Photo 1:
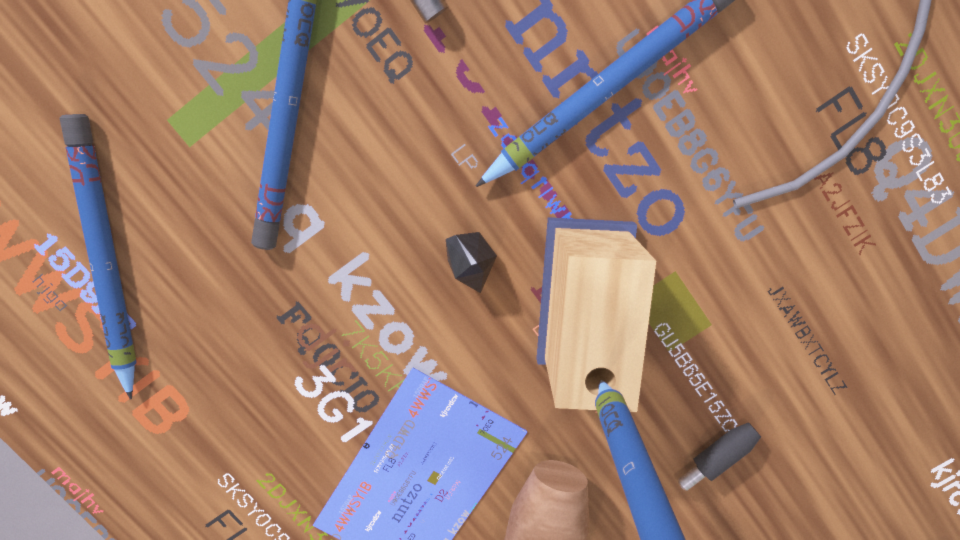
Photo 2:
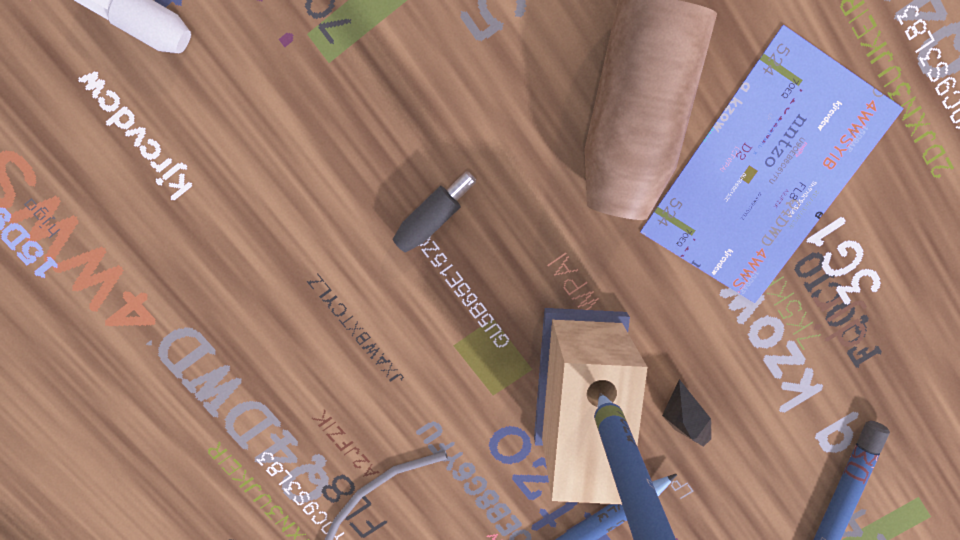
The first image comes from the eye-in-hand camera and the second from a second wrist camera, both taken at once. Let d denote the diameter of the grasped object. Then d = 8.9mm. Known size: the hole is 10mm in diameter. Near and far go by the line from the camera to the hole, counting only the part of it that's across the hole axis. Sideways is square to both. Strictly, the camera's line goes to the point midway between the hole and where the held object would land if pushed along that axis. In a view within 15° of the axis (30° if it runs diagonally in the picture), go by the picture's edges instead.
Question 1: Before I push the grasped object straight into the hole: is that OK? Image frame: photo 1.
Yes. It's lined up and straight, so push it straight in.
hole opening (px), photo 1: (600, 381)
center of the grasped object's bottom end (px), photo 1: (601, 381)
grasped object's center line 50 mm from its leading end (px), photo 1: (634, 467)
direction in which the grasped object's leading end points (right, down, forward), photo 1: [0.01, -0.27, 0.96]
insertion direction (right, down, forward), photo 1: [0.01, -0.27, 0.96]
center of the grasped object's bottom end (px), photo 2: (600, 394)
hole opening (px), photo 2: (601, 393)
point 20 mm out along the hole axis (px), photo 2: (613, 423)
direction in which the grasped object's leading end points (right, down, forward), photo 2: [0.01, -0.27, 0.96]
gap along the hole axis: 0.2 mm
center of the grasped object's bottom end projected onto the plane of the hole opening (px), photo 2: (600, 394)
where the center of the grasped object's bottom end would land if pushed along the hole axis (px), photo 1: (601, 381)
